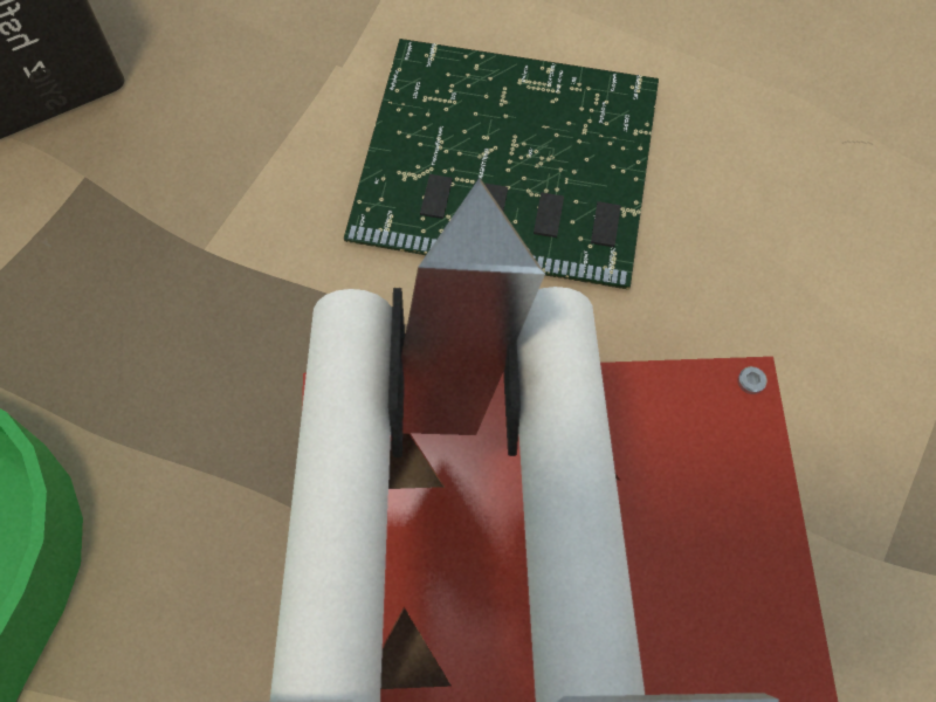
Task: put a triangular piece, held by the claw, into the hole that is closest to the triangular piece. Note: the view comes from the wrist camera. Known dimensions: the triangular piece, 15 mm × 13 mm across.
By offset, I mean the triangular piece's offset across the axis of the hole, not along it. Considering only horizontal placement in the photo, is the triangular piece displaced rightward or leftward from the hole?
It's displaced rightward.

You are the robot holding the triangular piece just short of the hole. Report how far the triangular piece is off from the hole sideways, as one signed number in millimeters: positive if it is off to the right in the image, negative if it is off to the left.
+6.5 mm

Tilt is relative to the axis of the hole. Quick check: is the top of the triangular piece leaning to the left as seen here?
No.

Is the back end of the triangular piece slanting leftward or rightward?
It slants rightward.

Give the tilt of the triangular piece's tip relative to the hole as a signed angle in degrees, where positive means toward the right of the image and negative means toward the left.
-7°
